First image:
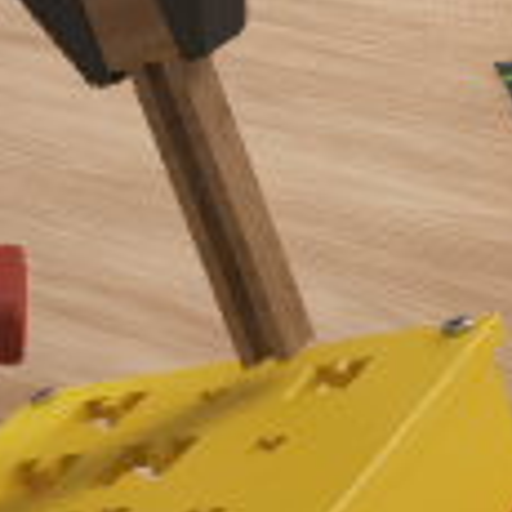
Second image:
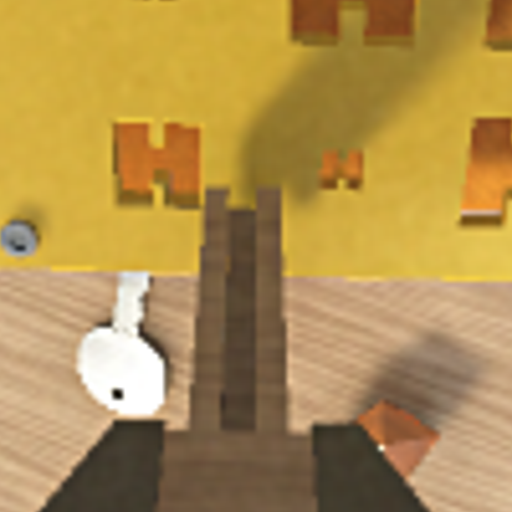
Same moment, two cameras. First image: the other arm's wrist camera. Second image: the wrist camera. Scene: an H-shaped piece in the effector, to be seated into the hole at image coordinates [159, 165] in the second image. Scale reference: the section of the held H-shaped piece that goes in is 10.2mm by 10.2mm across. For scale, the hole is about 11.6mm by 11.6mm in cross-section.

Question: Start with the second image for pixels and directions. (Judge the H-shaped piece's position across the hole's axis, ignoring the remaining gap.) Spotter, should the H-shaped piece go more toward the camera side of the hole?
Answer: Yes
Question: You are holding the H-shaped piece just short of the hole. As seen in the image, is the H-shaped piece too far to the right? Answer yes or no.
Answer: Yes
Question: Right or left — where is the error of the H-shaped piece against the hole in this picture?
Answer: Right
